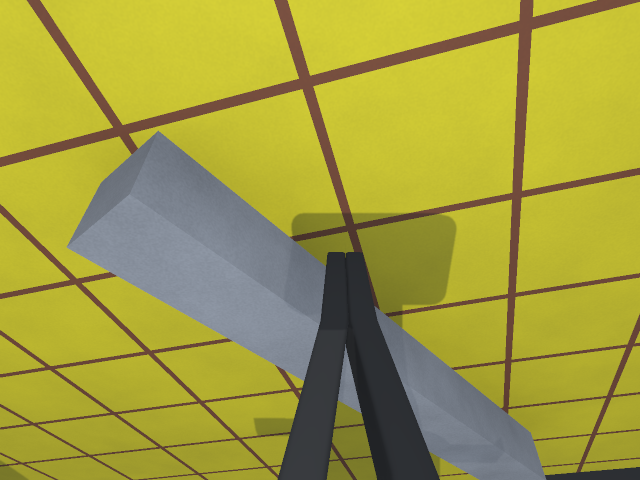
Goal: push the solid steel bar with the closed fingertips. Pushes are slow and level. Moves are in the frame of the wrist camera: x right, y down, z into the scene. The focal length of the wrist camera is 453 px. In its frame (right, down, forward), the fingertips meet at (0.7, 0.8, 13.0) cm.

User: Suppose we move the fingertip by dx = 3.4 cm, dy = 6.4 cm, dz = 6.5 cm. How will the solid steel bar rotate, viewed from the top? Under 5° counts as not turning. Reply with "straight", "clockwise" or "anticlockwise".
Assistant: straight
